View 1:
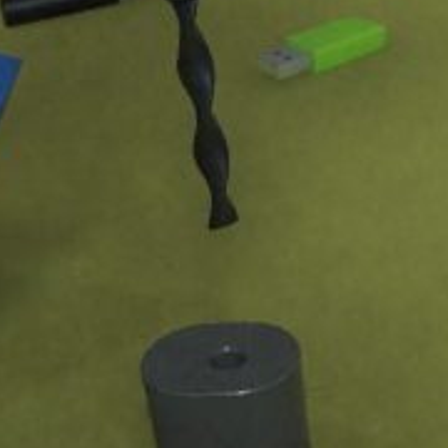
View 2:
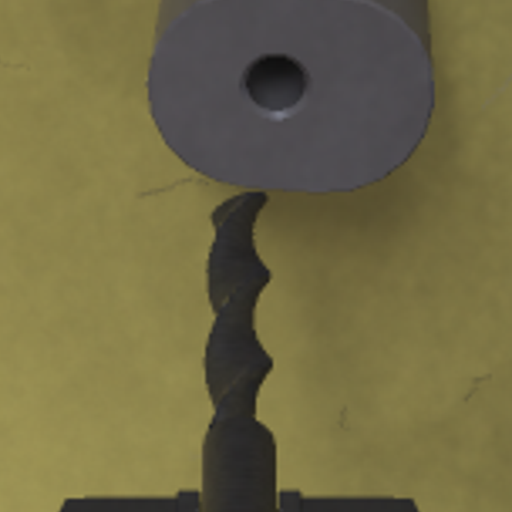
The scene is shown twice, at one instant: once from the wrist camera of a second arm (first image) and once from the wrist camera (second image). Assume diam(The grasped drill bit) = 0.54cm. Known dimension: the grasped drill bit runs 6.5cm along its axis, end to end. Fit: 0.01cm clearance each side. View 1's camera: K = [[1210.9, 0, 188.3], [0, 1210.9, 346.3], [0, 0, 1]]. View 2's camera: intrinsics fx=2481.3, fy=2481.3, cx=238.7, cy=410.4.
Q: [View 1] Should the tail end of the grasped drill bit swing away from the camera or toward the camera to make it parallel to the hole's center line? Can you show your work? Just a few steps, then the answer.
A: Leading end at (223, 223)
30 mm back along its center line: (190, 38)
If it were straight, that would be at (197, 38)
The difference has a component of 2.2 px away from the camera
At about 2.48 px/mm, that's 2.2 / 2.48 = 0.9 mm
Its tail end leans asin(0.9 / 30) = 2° that way, so its leading end points toward the camera
So: toward

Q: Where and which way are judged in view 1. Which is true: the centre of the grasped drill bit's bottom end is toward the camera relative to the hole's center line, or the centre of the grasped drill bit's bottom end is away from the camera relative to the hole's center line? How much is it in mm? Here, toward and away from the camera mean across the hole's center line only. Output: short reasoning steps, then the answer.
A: View 1: leading end at (223, 223), hole at (227, 358)
View 2: leading end at (239, 208), hole at (275, 86)
Let g be the gap along the axis, d the offset away from view 1's camera, and s the offset to the right in view 1
s ≈ 2.5 mm
In view 1 it looks 20.8 mm out along the axis: 0.82 g + 0.57 d = 20.8
In view 2 it looks 10.5 mm out along the axis: 0.42 g + 0.9 d + 0.14 s = 10.5
Solving: g = 25.9 mm, d = -0.8 mm
So: 0.8 mm toward

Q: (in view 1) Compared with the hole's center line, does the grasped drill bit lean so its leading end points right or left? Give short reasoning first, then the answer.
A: Leading end at (223, 223)
30 mm back along its center line: (190, 38)
If it were straight, that would be at (197, 38)
The difference has a component of 6.7 px left
At about 7.04 px/mm, that's 6.7 / 7.04 = 1.0 mm
Its tail end leans asin(1.0 / 30) = 2° that way, so its leading end points right
So: right
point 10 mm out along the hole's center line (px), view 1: (220, 308)
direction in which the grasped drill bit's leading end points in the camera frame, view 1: [0.17, 0.83, 0.53]
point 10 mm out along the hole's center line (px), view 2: (273, 132)
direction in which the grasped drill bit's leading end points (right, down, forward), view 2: [0.00, -0.55, 0.83]
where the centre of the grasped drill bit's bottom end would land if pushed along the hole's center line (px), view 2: (248, 82)
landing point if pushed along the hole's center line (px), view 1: (243, 358)

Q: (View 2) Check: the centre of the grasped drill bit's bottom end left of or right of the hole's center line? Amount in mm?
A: 2.6 mm left

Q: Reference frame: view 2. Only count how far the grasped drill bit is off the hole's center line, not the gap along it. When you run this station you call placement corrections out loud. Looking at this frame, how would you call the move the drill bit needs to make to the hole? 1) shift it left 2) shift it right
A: 2
